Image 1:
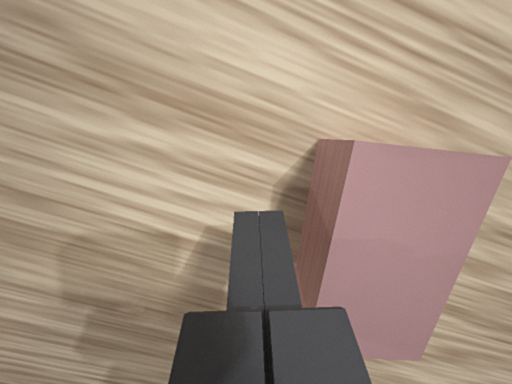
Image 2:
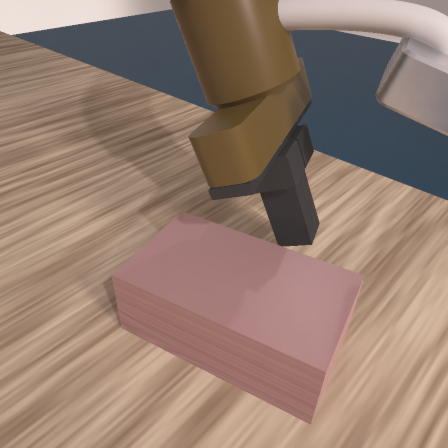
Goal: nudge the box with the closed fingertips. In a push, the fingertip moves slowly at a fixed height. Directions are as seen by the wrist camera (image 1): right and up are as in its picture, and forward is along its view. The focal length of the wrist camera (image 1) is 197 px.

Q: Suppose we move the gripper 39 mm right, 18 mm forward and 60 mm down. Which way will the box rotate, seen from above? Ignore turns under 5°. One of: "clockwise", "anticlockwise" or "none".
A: anticlockwise

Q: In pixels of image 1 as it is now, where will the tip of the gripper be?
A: [322, 319]

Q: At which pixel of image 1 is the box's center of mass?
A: [367, 246]

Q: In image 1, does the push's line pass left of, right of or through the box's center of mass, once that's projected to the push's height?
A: Left of it
